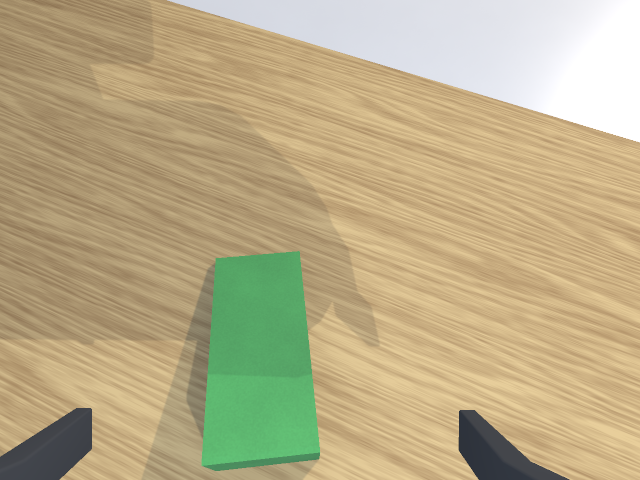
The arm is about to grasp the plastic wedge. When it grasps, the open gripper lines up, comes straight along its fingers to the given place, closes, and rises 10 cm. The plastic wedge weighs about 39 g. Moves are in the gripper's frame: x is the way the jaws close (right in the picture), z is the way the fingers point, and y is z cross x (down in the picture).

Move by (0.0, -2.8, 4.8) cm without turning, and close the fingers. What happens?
The fingers miss it, and close on air.
